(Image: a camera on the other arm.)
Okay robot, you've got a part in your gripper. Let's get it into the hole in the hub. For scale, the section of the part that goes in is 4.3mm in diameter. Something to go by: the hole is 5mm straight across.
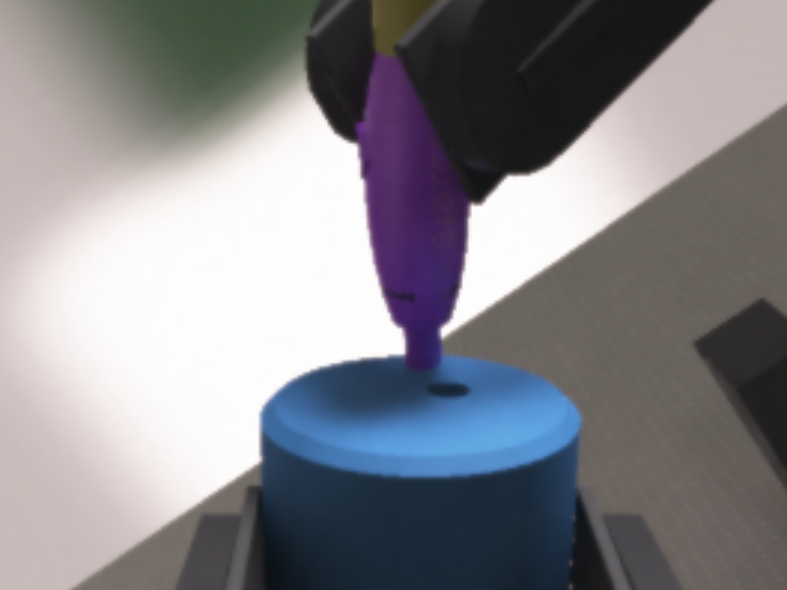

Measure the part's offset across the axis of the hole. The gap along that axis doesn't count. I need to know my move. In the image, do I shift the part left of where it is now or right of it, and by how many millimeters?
Right of it, 2.8 mm
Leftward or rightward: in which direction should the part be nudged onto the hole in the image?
Rightward
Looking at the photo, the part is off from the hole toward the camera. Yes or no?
No
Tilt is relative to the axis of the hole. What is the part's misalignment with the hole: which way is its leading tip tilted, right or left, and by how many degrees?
Right, 2.5 degrees
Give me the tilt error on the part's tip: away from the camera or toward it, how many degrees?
Away from the camera, 11.6°
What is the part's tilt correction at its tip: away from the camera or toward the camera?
The tip needs 11.6° toward the camera.
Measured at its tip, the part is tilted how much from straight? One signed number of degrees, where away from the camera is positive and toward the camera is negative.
+11.6°
